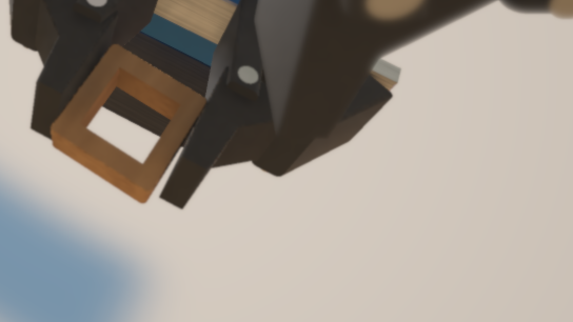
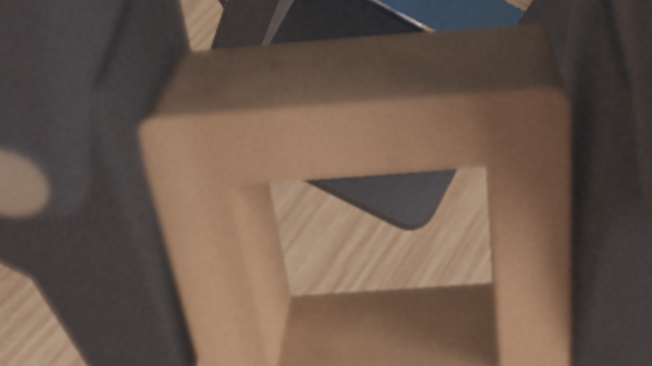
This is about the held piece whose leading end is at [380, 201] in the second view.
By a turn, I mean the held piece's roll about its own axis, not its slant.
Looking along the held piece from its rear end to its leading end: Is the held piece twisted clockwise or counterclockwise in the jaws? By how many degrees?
5° counterclockwise
